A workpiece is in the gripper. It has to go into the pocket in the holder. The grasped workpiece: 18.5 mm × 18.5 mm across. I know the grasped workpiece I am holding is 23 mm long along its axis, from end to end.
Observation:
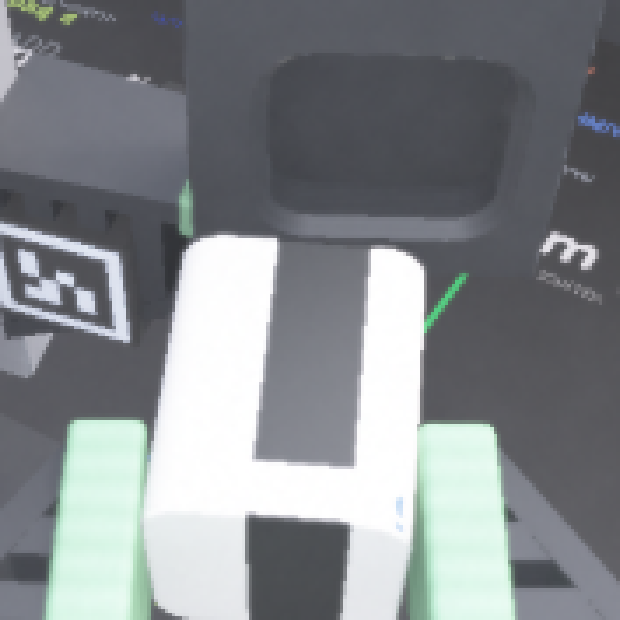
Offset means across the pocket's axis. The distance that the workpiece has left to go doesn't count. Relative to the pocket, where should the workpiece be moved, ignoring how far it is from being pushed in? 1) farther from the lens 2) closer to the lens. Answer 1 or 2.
2
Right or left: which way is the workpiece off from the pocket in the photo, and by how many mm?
Left, 7.1 mm
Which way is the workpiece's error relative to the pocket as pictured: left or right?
Left
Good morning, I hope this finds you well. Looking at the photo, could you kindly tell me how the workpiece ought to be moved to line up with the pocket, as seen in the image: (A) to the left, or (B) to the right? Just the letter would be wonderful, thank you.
B
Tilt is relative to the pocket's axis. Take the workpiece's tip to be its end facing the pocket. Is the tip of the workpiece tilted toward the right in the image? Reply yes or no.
yes
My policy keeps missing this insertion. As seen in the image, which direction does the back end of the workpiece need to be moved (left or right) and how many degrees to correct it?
Right, 5 degrees
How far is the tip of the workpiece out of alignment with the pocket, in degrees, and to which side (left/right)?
5 degrees, right
